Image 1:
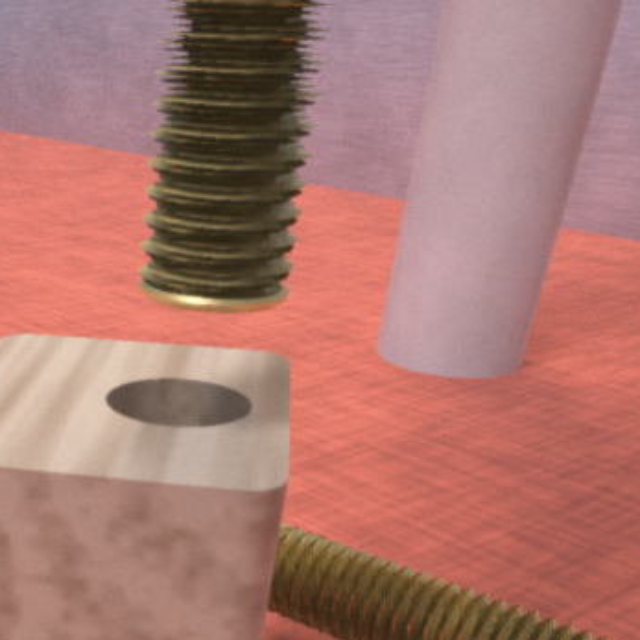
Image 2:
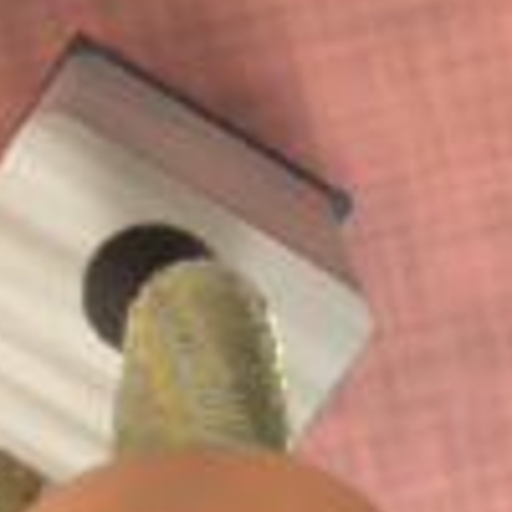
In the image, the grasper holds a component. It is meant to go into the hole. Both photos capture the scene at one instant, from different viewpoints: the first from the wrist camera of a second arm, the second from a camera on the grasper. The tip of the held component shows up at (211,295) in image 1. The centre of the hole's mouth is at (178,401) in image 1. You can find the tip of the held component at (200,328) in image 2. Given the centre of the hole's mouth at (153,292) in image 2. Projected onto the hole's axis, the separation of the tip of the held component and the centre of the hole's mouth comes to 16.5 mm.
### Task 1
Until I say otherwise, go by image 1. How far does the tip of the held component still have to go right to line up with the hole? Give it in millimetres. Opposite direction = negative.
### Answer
-3.1
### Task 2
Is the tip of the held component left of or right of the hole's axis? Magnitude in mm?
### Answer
Right, 3.1 mm
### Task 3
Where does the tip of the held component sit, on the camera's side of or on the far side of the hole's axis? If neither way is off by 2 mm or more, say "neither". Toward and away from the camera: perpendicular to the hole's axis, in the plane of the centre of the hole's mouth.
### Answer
Camera's side
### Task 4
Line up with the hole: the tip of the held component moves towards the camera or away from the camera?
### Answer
Away
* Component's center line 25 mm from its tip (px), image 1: (238,74)
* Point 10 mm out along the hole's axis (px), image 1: (184,331)
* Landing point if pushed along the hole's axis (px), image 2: (200,294)
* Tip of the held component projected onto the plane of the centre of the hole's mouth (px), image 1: (198,416)
